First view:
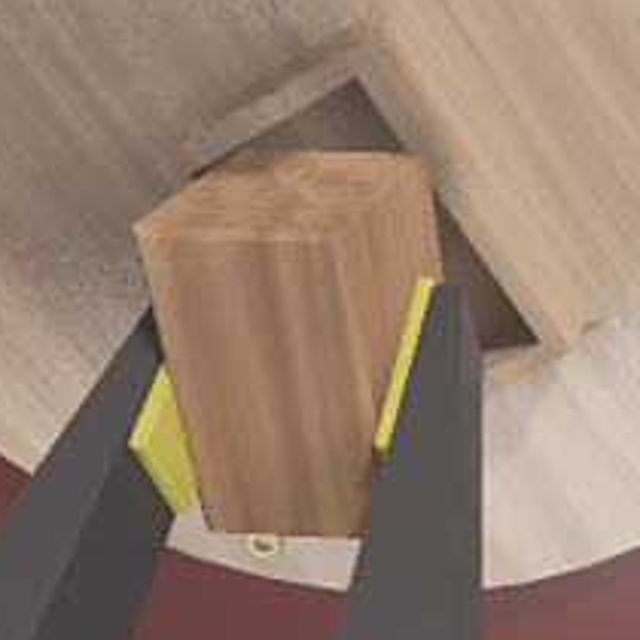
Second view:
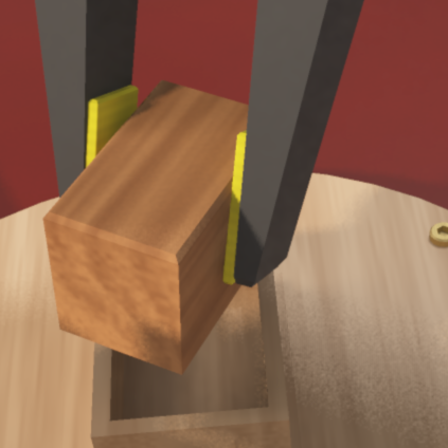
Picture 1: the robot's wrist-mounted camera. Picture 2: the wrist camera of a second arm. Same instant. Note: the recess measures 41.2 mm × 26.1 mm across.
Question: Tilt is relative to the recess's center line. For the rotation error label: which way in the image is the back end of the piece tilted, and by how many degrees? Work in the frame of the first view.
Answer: Left, 5°
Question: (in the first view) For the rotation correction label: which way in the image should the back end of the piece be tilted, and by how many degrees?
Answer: Right, 5°
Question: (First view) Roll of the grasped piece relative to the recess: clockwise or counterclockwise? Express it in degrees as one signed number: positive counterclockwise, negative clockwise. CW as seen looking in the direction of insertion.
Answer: -28
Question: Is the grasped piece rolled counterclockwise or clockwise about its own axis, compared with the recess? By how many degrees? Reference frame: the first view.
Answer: Clockwise, 28 deg
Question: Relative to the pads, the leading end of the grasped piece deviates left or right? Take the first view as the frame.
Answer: Right
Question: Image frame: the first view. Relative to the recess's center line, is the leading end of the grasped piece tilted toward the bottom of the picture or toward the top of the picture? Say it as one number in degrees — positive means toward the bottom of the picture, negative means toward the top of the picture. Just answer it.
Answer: -1
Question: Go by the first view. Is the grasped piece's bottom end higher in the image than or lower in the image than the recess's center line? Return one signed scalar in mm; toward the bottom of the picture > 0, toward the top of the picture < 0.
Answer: 0.6
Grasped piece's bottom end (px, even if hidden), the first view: [361, 294]
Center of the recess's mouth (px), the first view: [370, 261]
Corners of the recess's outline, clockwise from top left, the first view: [189, 174], [355, 76], [541, 343], [383, 424]
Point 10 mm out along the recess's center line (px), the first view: [346, 291]
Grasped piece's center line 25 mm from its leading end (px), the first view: [271, 392]
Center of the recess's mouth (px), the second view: [186, 323]
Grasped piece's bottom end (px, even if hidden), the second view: [173, 280]
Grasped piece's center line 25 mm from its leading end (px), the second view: [169, 165]
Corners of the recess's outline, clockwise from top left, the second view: [114, 251], [253, 237], [268, 406], [109, 420]
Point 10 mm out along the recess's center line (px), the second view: [179, 282]
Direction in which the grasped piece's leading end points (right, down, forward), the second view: [0.01, 0.64, 0.77]
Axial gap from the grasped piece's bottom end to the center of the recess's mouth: 9.3 mm
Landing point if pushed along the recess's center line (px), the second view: [179, 319]
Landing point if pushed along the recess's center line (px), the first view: [382, 265]
